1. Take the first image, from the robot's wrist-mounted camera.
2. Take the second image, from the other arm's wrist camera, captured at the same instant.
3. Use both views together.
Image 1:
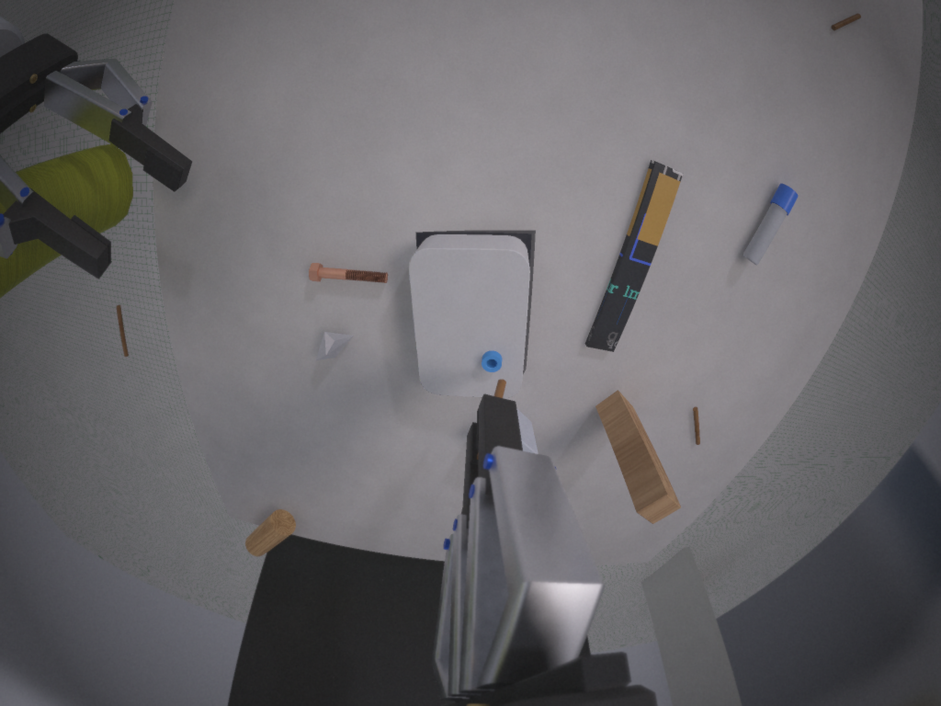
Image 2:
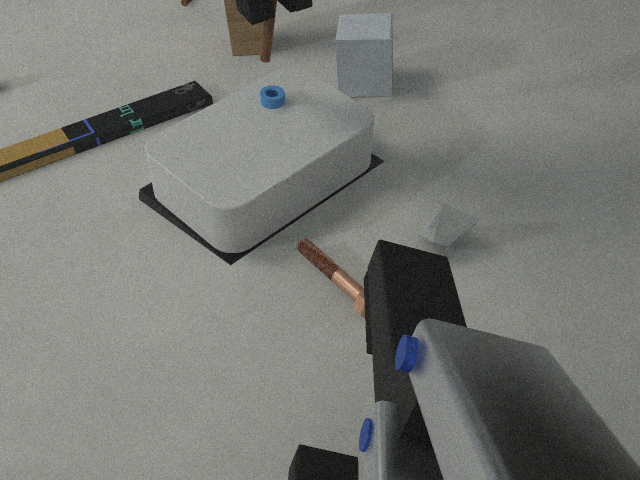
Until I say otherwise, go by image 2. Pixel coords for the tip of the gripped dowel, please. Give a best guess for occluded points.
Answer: (265, 59)
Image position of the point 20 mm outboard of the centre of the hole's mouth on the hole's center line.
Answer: (270, 50)
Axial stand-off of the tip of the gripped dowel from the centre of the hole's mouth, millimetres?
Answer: 12.5 mm
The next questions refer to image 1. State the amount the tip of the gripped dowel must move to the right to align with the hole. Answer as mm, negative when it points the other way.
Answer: -5.6
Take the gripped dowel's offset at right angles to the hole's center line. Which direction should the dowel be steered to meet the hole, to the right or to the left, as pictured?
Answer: It should be steered to the left.
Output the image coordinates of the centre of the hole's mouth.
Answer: (491, 364)
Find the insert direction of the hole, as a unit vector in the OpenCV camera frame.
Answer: [0.10, -0.54, 0.83]
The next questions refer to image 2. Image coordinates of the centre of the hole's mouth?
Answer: (272, 92)
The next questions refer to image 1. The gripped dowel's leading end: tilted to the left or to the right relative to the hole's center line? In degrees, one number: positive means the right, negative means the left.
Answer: +7
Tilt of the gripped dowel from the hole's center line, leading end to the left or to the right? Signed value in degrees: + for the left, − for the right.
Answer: -7
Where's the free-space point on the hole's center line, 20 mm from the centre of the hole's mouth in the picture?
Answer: (489, 389)
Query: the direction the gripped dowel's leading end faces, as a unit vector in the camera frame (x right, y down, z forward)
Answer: [0.23, -0.58, 0.78]
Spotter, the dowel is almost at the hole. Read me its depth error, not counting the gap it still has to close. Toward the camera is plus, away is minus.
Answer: -1.5 mm
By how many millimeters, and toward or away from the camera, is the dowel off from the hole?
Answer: 1.5 mm away from the camera.
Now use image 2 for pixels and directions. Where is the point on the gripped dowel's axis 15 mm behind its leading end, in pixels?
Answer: (268, 27)
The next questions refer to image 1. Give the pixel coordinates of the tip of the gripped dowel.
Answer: (502, 382)
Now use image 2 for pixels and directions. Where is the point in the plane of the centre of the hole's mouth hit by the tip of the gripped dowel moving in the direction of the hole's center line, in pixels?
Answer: (266, 85)
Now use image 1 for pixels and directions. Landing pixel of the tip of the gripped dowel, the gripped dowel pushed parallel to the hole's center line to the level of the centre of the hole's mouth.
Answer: (502, 367)
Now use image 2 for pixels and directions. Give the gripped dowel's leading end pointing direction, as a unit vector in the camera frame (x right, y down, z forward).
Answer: [-0.14, 0.64, 0.76]
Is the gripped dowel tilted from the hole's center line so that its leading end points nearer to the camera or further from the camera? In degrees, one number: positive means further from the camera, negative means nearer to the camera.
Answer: +4
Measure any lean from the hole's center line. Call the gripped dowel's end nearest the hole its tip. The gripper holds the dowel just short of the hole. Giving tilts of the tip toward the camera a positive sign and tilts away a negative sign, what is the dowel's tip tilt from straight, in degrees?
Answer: -4°
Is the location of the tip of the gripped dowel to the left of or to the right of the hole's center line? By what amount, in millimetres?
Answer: Left, 2.4 mm
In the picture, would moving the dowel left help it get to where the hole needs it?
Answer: No
